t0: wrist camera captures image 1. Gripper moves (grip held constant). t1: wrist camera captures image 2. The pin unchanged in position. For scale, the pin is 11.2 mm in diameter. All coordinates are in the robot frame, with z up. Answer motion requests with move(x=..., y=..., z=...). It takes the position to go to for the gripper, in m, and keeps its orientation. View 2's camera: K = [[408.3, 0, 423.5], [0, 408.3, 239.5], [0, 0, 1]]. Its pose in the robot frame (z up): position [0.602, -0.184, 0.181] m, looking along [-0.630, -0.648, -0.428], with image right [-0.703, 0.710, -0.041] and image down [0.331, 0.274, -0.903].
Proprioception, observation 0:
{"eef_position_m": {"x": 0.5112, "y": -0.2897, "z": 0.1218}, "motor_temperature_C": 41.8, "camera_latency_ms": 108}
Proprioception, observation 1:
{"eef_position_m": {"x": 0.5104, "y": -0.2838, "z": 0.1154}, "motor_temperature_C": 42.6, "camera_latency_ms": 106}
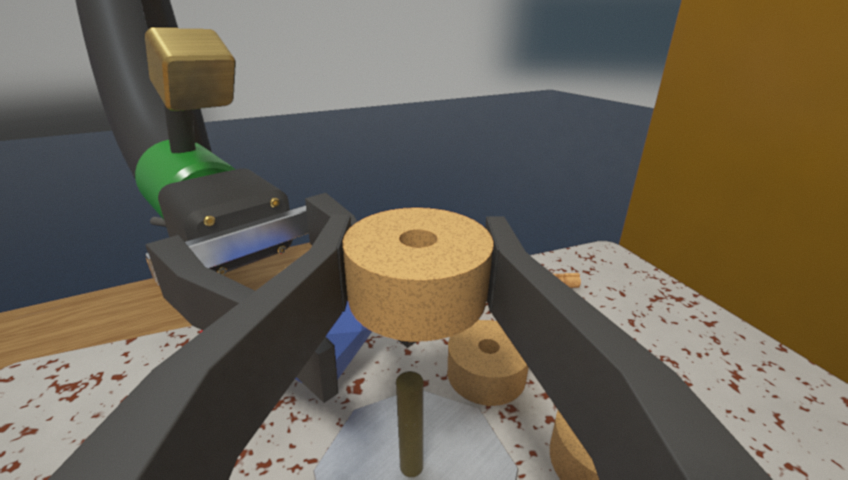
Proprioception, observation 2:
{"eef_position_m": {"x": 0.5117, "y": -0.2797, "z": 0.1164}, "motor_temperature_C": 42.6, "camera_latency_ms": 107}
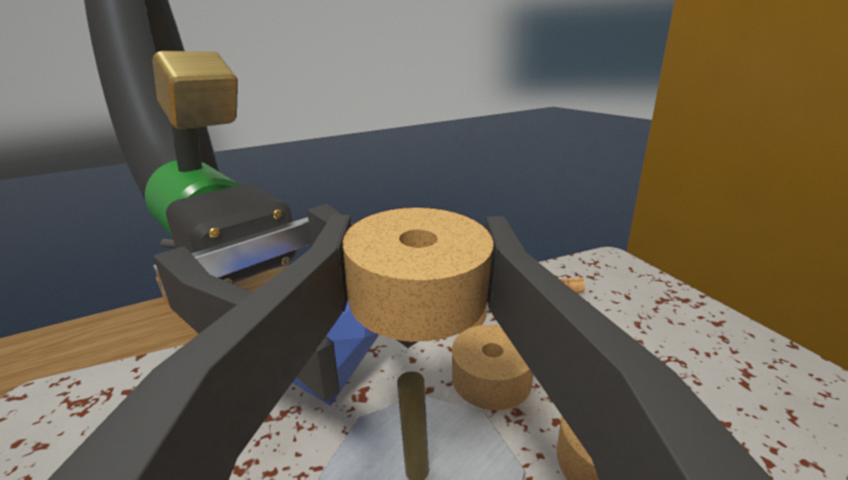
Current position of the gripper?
{"x": 0.5117, "y": -0.2797, "z": 0.1164}
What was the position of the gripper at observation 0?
{"x": 0.5112, "y": -0.2897, "z": 0.1218}
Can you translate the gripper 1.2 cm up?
move(x=0.5117, y=-0.2797, z=0.1284)
